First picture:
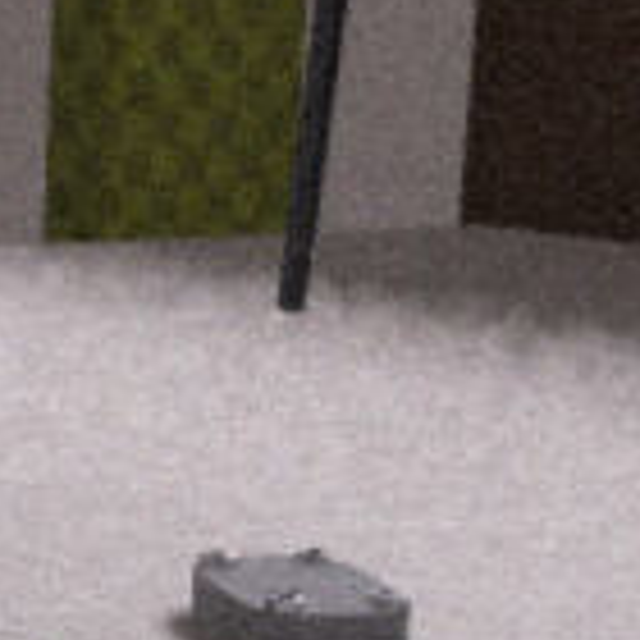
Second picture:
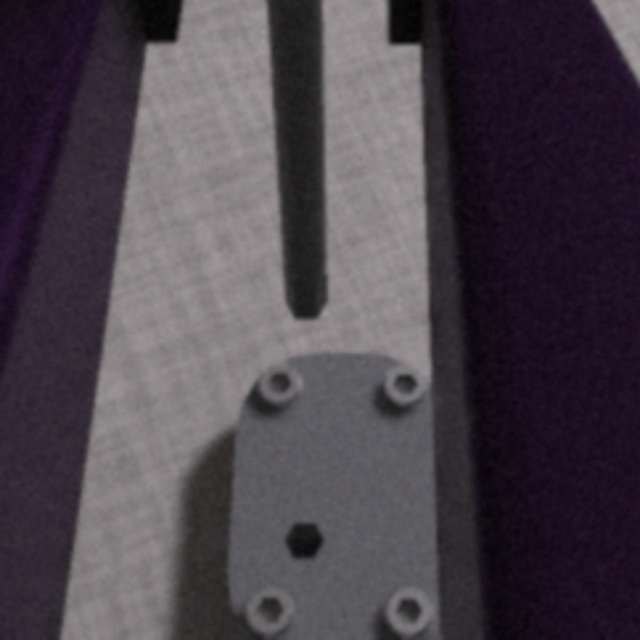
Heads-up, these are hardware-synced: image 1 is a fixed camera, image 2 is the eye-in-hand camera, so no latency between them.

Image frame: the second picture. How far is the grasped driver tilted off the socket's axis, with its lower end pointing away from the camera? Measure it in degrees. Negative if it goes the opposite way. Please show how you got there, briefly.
Lower end at (306, 303)
50 mm back along its center line: (298, 93)
If it were straight, that would be at (303, 13)
The difference has a component of 74.9 px towards the camera
At about 8.53 px/mm, that's 74.9 / 8.53 = 8.8 mm
Its back end leans asin(8.8 / 50) = 10° that way, so its lower end points away from the camera
Answer: 10
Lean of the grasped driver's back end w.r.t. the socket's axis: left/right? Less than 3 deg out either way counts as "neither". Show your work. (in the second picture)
Lower end at (306, 303)
50 mm back along its center line: (298, 93)
If it were straight, that would be at (303, 13)
The difference has a component of 5.9 px left
At about 10.7 px/mm, that's 5.9 / 10.7 = 0.6 mm
Its back end leans asin(0.6 / 50) = 1° that way, so its lower end points right
Answer: neither
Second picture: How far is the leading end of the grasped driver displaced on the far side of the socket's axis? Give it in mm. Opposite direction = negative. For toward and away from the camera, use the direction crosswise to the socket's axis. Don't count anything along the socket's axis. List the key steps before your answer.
The second picture: lower end at (306, 303), socket at (304, 540)
The first picture: lower end at (290, 309), socket at (286, 592)
Let g be the gap along the axis, d the offset away from the second picture's camera, and s the offset to the right in the second picture
s ≈ 0.6 mm
In the second picture it looks 24.2 mm out along the axis: 0.42 g + 0.91 d = 24.2
In the first picture it looks 43.7 mm out along the axis: 0.97 g + 0.21 d + 0.1 s = 43.7
Solving: g = 43.6 mm, d = 6.5 mm
Answer: 6.5
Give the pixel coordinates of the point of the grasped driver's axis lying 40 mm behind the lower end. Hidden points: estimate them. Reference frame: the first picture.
(324, 50)
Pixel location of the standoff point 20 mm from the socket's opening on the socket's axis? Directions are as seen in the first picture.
(294, 467)
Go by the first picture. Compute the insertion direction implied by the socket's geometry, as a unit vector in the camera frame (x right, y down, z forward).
[-0.03, 0.97, 0.24]
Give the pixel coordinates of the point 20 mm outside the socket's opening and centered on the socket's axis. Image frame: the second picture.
(303, 461)
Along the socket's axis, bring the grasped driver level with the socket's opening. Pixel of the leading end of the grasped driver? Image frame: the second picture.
(308, 490)
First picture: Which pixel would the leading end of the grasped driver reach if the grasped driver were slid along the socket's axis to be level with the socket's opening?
(273, 582)
